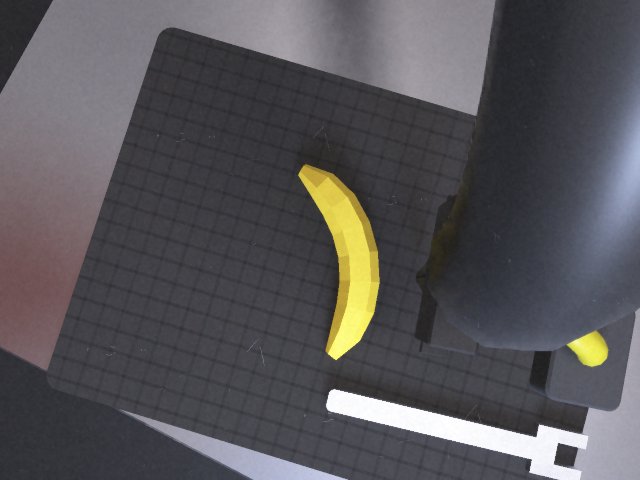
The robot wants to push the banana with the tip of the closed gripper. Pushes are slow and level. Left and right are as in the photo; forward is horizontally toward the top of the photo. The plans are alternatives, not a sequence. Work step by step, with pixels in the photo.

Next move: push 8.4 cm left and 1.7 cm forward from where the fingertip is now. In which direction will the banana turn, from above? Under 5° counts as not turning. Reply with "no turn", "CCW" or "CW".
Center of mass: [348, 256]
Path: [422, 278] to [312, 256]
Looking along the push, its line passes 0.6 cm left of the center of mass.
Pushing on the left turns it clockwise.
Answer: CW

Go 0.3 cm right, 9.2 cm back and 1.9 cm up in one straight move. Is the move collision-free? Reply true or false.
Path of the gripper's tip: [422, 278] to [432, 404]
Height above the table: 1.4 cm to 3.3 cm
Nothing is in the way.
Answer: true

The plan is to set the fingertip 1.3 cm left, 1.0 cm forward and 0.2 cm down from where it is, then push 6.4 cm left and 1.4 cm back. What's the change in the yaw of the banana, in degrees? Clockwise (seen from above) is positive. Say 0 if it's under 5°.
Center of mass: [348, 256]
Path: [404, 264] to [321, 283]
Looking along the push, its line passes 1.6 cm left of the center of mass.
Pushing on the left turns it clockwise.
Answer: 38

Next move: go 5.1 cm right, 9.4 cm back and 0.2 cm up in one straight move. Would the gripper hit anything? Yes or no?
Path of the gripper's tip: [422, 278] to [491, 403]
Height above the table: 1.4 cm to 1.6 cm
Nothing is in the way.
Answer: No

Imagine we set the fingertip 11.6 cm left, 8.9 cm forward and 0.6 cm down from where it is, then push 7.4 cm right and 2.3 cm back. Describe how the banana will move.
Center of mass: [348, 256]
Path: [272, 165] to [366, 193]
Looking along the push, its line passes 5.1 cm left of the center of mass.
Pushing on the left turns it clockwise.
Answer: It slides, and turns clockwise by about 35° (seen from above).
